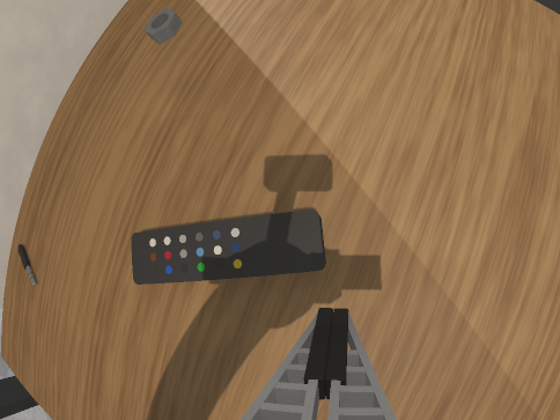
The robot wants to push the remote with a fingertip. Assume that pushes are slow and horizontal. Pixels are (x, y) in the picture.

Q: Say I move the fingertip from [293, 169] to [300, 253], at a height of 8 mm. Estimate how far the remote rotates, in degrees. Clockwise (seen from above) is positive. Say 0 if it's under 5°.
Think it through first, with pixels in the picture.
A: In the picture, it goes mostly down.
The center of mass is at [218, 251].
The push's line passes right of the center of mass.
Pushing down, right of the center of mass, turns it clockwise.
Answer: 21
